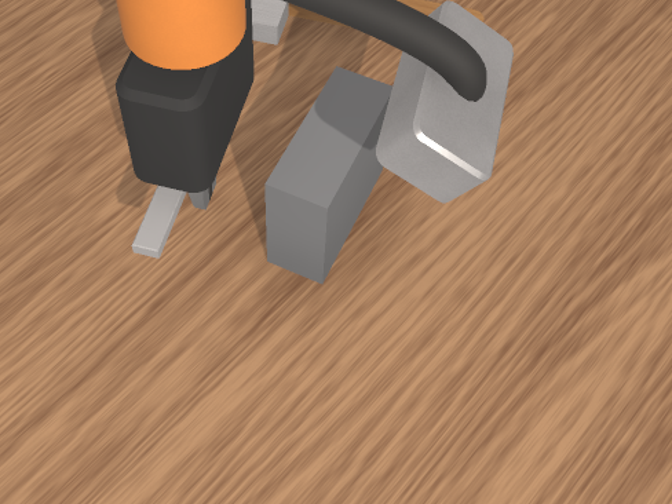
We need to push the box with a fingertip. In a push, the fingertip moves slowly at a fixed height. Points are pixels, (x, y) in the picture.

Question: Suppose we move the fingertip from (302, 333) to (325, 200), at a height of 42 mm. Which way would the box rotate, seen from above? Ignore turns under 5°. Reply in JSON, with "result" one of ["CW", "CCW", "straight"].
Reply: {"result": "straight"}
